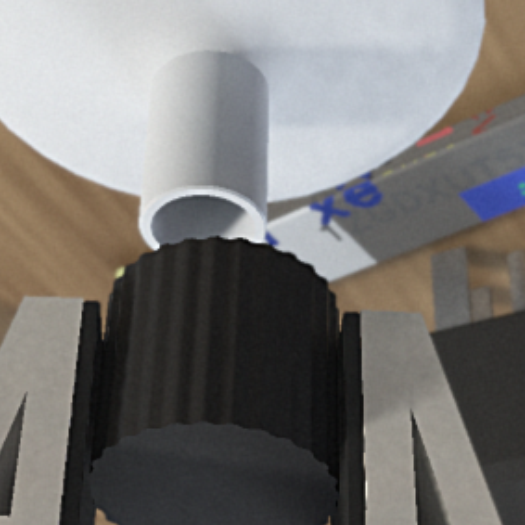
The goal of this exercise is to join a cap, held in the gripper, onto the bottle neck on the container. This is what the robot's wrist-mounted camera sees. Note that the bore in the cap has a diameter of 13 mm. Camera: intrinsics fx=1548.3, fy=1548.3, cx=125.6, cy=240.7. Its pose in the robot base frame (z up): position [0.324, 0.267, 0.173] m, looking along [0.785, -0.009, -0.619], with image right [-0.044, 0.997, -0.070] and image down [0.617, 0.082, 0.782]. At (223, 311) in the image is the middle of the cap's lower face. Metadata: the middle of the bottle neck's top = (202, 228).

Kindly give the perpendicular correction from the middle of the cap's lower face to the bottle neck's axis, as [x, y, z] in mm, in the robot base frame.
[9.5, -1.5, 0.0]
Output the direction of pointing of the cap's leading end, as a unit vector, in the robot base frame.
[0.04, 0.02, -1.00]
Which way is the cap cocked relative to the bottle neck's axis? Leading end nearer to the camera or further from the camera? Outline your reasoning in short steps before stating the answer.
If it were straight, the cap would be seen about 54° from end-on
It's seen about 52° from end-on
Its back end leans 54 - 52 = 2° nearer to the camera, so its leading end points further from the camera
So: Further
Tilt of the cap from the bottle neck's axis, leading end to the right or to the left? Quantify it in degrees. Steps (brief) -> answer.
Leading end at (223, 311)
10 mm back along its center line: (216, 415)
If it were straight, that would be at (218, 418)
The difference has a component of 2.1 px to the left
At about 13.19 px/mm, that's 2.1 / 13.19 = 0.2 mm
Its back end leans asin(0.2 / 10) = 1° that way, so its leading end points to the right
So: 1° right
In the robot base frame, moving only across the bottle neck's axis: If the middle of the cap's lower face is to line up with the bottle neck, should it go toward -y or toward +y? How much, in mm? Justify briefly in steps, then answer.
Move to the right ≈ -2.0 mm, along [-0.06, 1.00, 0.00]
Move further from the camera ≈ 9.4 mm, along [1.00, 0.06, 0.00]
y: -2.0 × 1.0 + 9.4 × 0.06 = -1.4 mm
So: 1.4 mm -y
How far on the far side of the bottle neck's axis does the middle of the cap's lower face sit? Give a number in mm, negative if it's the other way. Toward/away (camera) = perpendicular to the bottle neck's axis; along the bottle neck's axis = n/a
-9.4
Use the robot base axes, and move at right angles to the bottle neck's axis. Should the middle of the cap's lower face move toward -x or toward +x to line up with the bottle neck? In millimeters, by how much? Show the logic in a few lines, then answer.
Move to the right ≈ -2.0 mm, along [-0.06, 1.00, 0.00]
Move further from the camera ≈ 9.4 mm, along [1.00, 0.06, 0.00]
x: -2.0 × -0.06 + 9.4 × 1.0 = 9.5 mm
So: 9.5 mm +x
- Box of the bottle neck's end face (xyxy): [139, 187, 266, 267]
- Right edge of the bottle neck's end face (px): (266, 231)
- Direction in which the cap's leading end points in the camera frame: [0.09, -0.76, 0.65]
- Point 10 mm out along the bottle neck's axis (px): (198, 317)
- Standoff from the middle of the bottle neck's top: 16.1 mm
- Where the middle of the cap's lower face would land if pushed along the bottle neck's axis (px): (228, 161)
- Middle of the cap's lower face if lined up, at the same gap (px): (195, 375)
